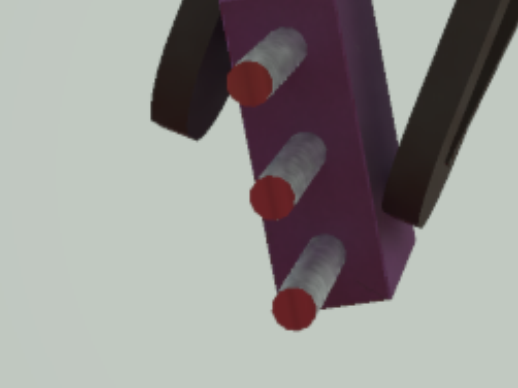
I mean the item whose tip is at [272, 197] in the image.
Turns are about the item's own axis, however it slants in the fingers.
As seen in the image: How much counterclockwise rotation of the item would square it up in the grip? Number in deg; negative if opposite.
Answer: -29.3
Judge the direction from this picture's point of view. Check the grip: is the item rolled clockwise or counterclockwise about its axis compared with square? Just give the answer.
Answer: Counterclockwise
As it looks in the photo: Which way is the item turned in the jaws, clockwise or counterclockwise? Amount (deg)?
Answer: 29.3° counterclockwise
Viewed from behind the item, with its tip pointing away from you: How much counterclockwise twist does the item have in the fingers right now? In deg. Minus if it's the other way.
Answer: -29.3
